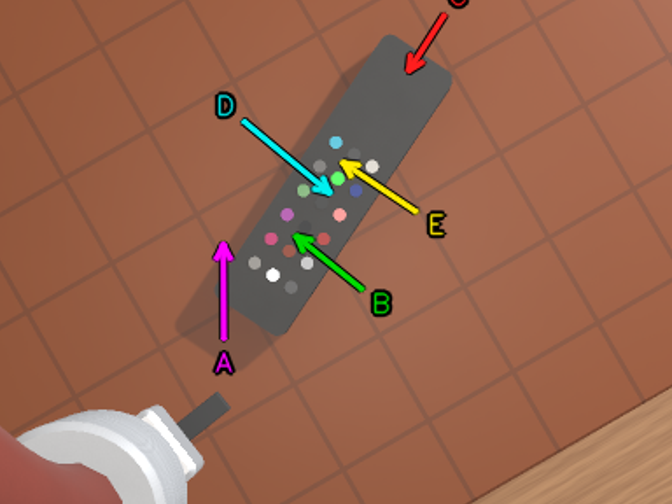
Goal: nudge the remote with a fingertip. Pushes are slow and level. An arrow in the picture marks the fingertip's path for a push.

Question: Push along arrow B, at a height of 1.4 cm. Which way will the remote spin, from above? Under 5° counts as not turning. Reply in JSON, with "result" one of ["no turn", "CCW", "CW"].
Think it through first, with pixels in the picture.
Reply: The push goes from (361, 288) to (296, 236).
In the picture, it goes mostly left.
The center of mass is at (334, 186).
The push's line passes below the center of mass.
Pushing left, below the center of mass, turns it clockwise.
Answer: {"result": "CW"}
